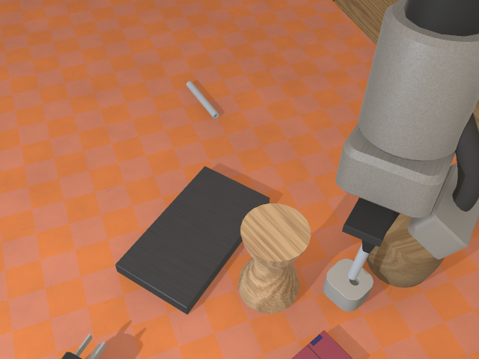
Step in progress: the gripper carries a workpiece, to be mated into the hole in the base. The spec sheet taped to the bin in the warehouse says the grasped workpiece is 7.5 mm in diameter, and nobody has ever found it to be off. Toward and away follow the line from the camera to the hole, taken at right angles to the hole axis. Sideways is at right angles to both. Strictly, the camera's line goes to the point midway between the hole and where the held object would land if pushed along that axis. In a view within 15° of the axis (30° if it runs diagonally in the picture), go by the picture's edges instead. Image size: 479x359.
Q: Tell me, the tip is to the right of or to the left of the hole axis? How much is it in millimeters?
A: left, 3.0 mm
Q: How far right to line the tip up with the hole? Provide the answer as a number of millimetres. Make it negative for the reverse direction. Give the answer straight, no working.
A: 3.0
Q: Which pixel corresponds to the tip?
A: x=352, y=275
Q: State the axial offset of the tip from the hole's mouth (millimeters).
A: 11.2 mm
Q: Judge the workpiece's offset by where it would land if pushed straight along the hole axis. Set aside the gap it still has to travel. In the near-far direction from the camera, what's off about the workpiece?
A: It's too near the camera.
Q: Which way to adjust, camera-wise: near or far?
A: Far.
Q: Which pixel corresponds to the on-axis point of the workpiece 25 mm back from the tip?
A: x=361, y=256
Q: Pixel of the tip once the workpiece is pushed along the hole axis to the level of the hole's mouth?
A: x=349, y=283
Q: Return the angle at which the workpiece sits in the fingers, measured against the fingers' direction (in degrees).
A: 5°
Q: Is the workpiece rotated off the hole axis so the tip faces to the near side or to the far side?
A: near side
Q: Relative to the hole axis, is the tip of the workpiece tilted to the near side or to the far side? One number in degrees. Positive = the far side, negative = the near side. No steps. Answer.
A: -7
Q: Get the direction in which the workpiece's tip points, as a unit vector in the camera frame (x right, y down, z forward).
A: [-0.12, 0.71, 0.70]
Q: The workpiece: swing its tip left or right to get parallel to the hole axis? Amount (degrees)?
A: right, 3°
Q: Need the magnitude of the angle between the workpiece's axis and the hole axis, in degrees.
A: 8°
